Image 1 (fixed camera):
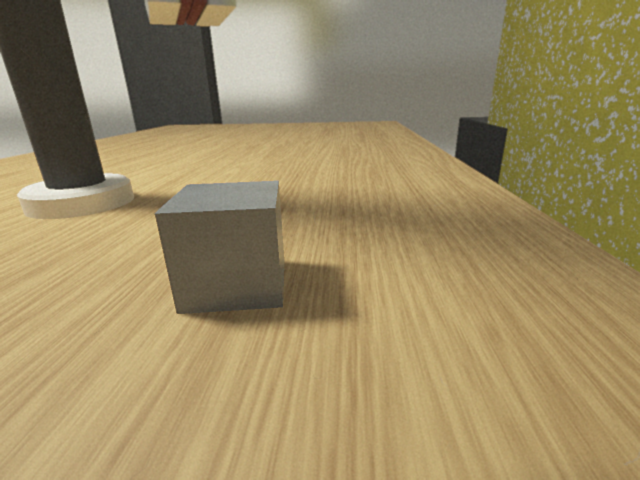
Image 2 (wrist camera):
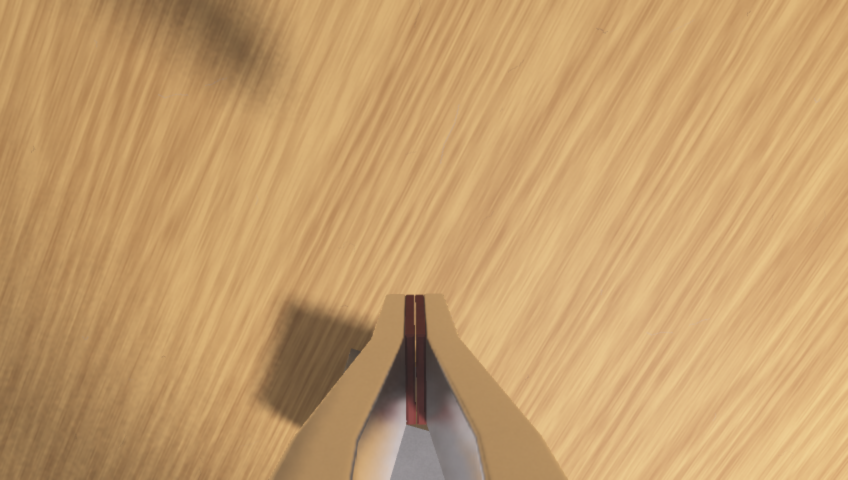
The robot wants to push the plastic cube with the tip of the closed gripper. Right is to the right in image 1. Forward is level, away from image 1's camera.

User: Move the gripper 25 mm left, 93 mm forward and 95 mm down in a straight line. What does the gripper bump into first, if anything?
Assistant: The plastic cube
